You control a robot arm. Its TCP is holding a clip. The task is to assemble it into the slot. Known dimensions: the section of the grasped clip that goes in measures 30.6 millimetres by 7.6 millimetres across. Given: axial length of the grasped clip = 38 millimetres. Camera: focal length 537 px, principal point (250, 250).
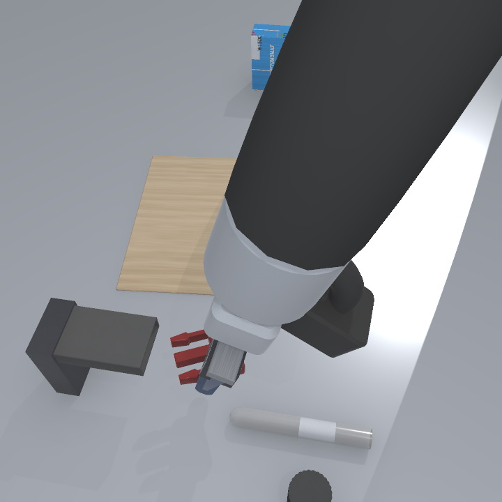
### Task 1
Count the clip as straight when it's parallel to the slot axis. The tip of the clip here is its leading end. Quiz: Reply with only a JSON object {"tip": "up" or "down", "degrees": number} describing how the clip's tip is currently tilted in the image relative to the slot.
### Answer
{"tip": "down", "degrees": 23}

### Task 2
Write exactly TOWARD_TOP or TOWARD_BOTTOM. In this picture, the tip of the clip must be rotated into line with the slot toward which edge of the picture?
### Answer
TOWARD_TOP

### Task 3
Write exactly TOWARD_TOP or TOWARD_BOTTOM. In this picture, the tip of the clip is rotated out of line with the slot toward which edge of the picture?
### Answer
TOWARD_BOTTOM

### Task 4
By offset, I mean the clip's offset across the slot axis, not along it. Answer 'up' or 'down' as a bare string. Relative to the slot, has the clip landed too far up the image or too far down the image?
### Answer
down

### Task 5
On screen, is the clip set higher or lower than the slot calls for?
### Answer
lower

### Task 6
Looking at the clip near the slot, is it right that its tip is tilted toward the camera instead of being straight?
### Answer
Yes

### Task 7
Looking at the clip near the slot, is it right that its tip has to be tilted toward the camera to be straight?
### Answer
No

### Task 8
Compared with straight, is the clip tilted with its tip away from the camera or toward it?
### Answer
It's tilted with its tip toward the camera.
